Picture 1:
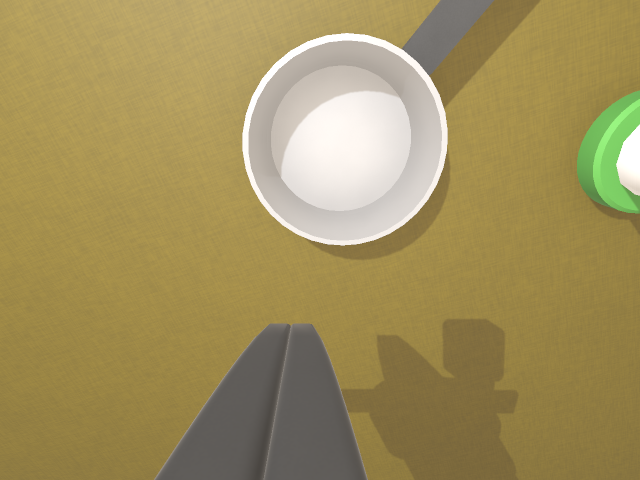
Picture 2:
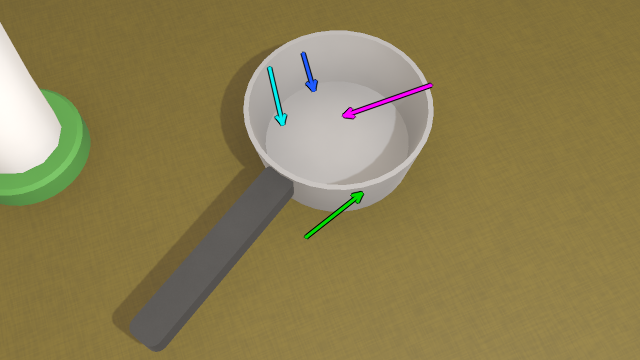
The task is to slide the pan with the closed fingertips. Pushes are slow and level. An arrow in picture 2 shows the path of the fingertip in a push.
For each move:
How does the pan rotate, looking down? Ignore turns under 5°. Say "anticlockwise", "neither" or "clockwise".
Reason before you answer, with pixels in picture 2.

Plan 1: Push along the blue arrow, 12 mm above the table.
Center of mass: [328, 139]
Path: [303, 53] to [313, 89]
The line of the push goes through the center of mass.
That leaves almost no lever to turn it.
Answer: neither
